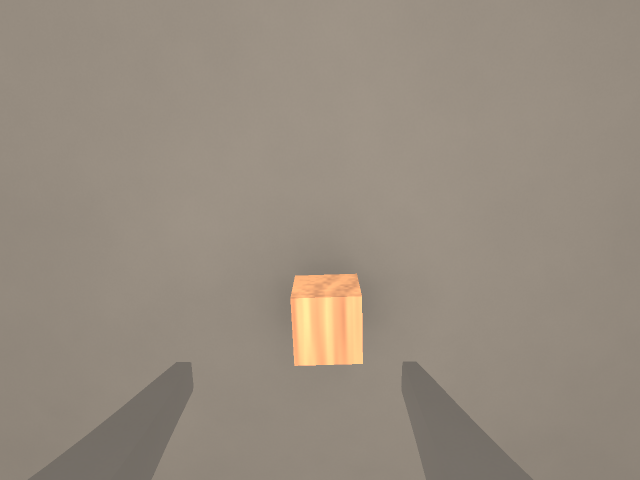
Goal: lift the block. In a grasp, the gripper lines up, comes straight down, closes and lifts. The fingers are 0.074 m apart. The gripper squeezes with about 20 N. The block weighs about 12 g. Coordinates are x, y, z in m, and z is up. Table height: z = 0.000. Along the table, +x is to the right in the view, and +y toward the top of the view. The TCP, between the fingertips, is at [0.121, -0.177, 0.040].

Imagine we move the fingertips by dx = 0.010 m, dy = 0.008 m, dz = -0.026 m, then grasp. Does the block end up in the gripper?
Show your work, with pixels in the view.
Open fingertips: [235, 321] and [416, 321]
Their height above the table: 0.014 m
Way in: clear.
The fingers overlap it by 0.011 m from their tips.
Width at the pads: 0.026 m
Once gripped, the pads press on it head-on.
Weight: about 12 g
Center of mass: [327, 317], 0.001 m horizontally from the middle of where it's gripped
The pads can hold that.
Answer: Yes.

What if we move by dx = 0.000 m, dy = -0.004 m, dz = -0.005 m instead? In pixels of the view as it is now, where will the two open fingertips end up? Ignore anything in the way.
[197, 377] and [398, 377]

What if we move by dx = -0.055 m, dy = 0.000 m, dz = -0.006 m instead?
[50, 364] and [249, 364]
